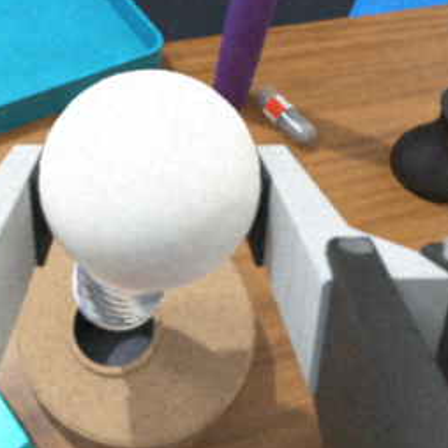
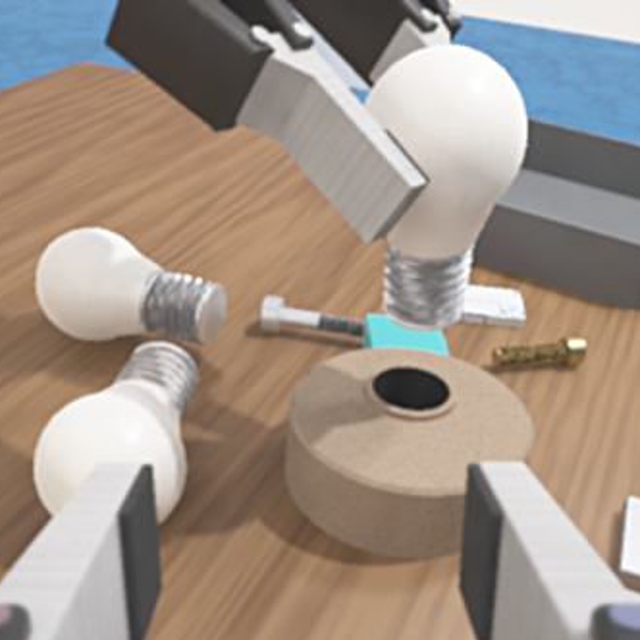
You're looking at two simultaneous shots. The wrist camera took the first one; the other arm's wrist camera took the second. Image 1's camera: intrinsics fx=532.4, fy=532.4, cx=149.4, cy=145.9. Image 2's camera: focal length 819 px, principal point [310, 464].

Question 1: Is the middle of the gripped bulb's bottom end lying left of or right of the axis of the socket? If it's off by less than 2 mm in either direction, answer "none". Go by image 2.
none
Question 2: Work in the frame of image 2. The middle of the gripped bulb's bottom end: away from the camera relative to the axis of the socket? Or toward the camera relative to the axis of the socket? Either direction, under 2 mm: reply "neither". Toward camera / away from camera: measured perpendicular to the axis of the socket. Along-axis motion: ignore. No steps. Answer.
neither
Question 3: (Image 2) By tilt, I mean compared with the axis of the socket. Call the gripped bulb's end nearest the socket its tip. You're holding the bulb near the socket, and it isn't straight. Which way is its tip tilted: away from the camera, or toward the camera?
away
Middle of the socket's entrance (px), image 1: [113, 324]
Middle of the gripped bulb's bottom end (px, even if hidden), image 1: [117, 287]
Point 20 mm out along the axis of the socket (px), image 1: [114, 300]
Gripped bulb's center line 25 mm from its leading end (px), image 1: [129, 246]
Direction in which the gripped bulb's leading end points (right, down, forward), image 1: [-0.17, 0.62, 0.77]
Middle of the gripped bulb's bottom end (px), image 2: [422, 309]
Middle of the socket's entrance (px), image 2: [411, 388]
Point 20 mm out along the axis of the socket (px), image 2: [419, 337]
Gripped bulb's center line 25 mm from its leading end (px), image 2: [430, 238]
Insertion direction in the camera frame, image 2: [-0.06, 0.77, 0.64]
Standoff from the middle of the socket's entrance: 30.2 mm
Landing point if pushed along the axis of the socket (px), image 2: [409, 388]
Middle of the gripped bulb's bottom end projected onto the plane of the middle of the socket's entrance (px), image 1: [116, 325]
